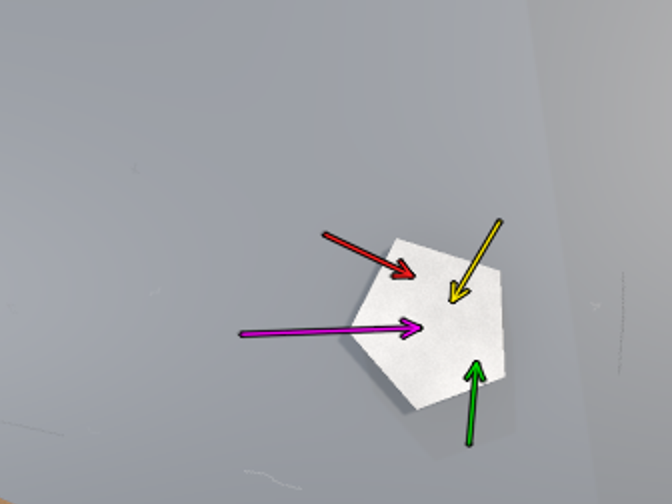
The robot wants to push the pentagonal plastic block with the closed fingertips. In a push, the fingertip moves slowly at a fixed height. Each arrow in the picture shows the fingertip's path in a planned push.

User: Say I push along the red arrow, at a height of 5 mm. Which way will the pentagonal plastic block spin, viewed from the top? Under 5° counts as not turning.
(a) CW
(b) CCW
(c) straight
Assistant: a
